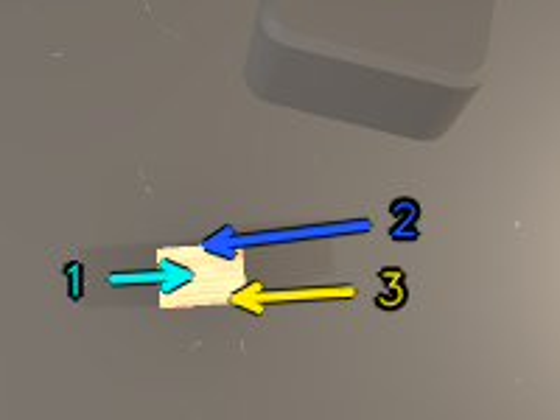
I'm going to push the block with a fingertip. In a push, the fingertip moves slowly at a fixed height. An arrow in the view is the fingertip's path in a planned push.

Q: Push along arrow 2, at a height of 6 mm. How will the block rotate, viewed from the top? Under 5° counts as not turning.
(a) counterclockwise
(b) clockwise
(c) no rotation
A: a
